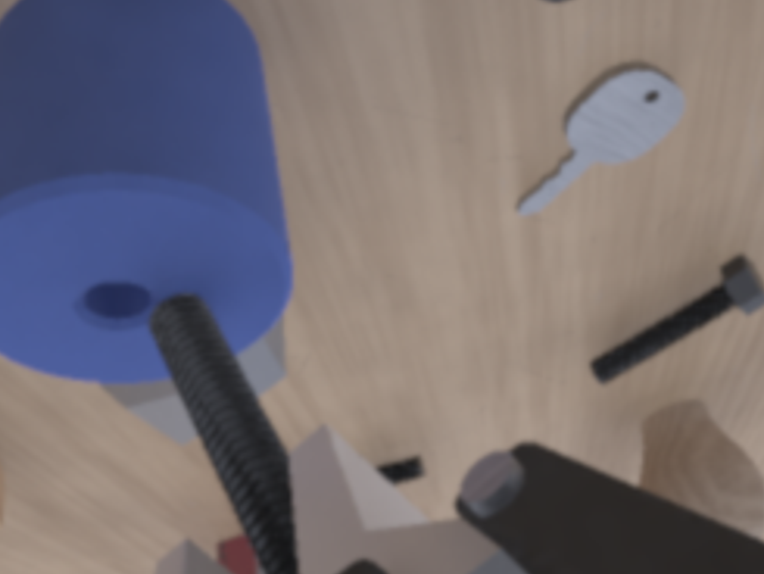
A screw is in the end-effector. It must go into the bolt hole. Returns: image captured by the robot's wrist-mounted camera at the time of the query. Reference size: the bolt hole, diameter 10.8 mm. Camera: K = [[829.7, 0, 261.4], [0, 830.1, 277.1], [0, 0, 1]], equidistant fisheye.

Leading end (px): [177, 315]
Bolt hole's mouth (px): [117, 307]
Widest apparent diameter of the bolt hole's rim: 69 px
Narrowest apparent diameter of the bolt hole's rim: 39 px
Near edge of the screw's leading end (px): [175, 292]
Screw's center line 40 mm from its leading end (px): [282, 521]
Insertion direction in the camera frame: [-0.10, -0.81, 0.58]
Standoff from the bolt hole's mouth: 1.8 mm
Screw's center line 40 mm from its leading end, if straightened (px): [192, 570]
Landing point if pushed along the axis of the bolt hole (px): [177, 306]

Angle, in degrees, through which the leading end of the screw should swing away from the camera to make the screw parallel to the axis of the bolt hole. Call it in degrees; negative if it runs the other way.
-15

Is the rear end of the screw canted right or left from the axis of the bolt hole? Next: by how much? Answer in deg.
Right, 16°

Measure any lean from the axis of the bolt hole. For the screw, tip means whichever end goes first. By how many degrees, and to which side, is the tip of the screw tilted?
16° to the left
